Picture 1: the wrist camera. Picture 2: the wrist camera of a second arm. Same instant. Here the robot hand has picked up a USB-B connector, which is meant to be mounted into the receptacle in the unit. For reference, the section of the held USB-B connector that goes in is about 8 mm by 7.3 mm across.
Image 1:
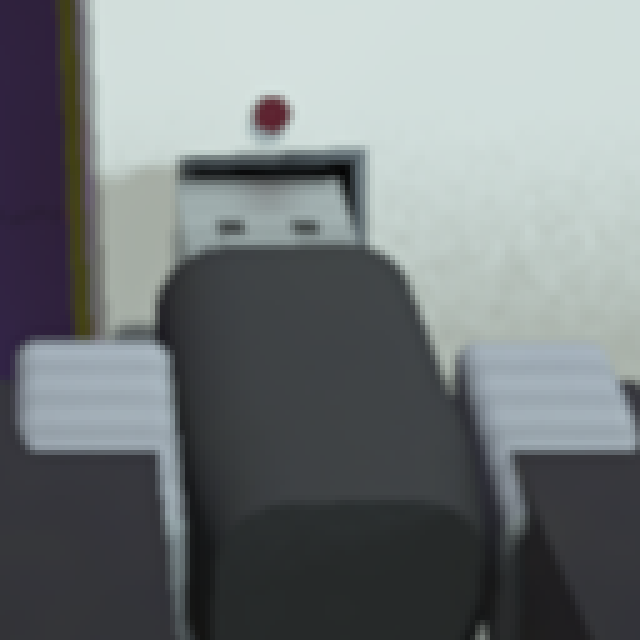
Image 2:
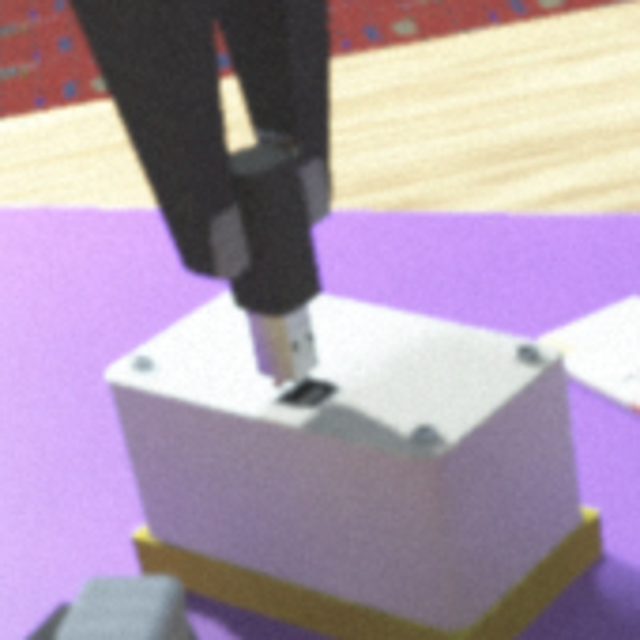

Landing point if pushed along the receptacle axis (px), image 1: (245, 210)
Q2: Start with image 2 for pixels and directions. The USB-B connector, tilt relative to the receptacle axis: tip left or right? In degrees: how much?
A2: Left, 1°
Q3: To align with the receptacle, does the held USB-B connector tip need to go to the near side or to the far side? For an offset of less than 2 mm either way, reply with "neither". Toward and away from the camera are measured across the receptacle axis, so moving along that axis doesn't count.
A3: neither
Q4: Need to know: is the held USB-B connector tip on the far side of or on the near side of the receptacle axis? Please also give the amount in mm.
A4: Near side, 0.1 mm
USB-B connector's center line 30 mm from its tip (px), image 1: (331, 558)
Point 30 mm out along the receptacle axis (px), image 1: (338, 529)
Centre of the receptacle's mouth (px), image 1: (273, 231)
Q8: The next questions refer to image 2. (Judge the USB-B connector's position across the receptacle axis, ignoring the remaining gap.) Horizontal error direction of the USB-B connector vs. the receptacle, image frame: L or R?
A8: L
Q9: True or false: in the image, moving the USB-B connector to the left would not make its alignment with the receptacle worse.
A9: False
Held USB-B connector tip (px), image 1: (253, 247)
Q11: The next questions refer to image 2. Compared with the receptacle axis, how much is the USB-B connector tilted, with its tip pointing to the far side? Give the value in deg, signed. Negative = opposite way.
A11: -1
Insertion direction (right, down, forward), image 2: [0.11, 0.83, 0.55]
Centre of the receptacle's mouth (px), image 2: (309, 393)
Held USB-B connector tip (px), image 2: (291, 370)
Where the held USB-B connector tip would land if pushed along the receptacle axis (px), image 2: (297, 396)
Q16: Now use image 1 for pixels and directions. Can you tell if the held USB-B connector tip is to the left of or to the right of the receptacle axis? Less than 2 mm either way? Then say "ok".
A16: ok
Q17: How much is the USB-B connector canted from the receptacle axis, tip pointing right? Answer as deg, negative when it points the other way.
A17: -1
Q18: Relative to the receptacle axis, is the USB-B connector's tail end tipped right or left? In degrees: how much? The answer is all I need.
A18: Right, 1°
